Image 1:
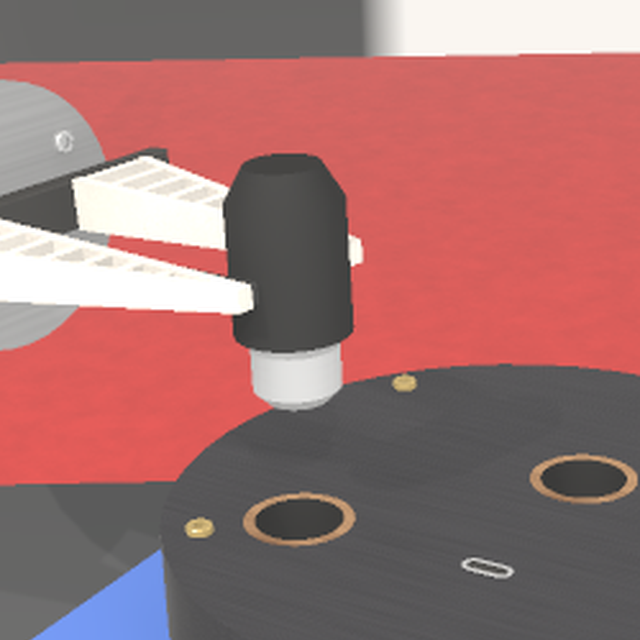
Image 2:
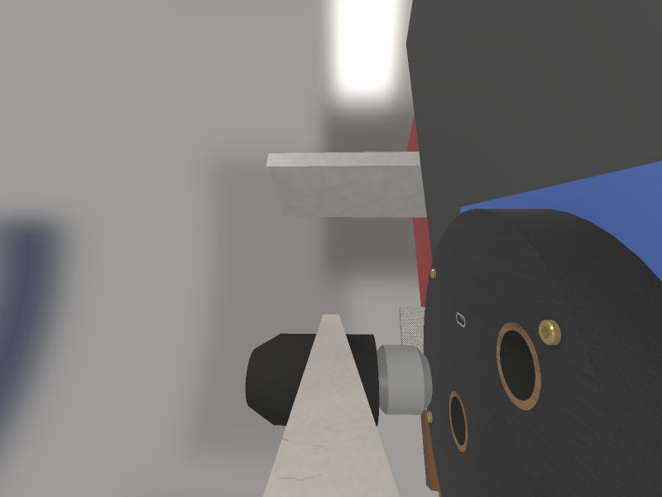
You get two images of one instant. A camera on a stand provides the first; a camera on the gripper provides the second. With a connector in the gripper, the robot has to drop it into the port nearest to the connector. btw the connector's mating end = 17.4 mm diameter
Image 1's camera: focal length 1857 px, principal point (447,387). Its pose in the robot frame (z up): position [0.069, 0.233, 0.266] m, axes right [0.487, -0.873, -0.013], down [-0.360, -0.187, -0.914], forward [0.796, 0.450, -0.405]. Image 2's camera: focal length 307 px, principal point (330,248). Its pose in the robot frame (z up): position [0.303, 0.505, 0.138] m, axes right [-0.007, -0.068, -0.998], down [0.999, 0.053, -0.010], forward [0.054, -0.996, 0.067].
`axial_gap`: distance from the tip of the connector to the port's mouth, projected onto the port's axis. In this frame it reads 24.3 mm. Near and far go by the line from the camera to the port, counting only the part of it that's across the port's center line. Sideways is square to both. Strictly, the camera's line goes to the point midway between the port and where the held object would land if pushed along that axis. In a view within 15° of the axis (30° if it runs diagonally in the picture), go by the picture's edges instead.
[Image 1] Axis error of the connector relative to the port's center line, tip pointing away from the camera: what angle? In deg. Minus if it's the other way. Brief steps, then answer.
If it were straight, the connector would be seen about 66° from end-on
It's seen about 68° from end-on
Its tail end leans 68 - 66 = 2° away from the camera, so its tip points towards the camera
So: -2
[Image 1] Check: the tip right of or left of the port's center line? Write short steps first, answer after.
Tip at (298,398), port at (299,519)
Gap along the axis ≈ 24.3 mm
Pushed straight in, it lands at (304,508)
Its miss has a component of 5.5 px right
Scale that way ≈ 5.02 px/mm
Offset = 5.5 / 5.02 = 1.1 mm
So: right
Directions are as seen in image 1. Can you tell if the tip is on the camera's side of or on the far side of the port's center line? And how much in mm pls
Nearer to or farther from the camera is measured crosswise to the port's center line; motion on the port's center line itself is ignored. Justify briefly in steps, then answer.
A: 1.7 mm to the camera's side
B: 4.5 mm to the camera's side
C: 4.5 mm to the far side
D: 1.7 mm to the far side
Image 1: tip at (298,398), port at (299,519)
Image 2: tip at (425,378), port at (515,364)
Let g be the gap along the axis, d the offset away from image 1's camera, and s the offset to the right in image 1
s ≈ 1.1 mm
In image 1 it looks 23.6 mm out along the axis: 0.88 g + 0.47 d = 23.6
In image 2 it looks 4.6 mm across the axis (down is positive): 0.98 d + 0.21 s = 4.6
Solving: g = 24.4 mm, d = 4.5 mm
So: C
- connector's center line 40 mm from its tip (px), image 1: (284,201)
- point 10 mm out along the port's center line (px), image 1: (297,473)
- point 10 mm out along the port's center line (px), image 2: (477,362)
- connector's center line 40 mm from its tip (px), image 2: (279,377)
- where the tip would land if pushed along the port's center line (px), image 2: (518,382)
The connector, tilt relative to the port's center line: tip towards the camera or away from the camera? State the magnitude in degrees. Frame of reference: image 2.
away, 1°
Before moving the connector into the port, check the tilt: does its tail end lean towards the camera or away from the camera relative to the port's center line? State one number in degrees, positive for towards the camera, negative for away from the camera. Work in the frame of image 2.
1
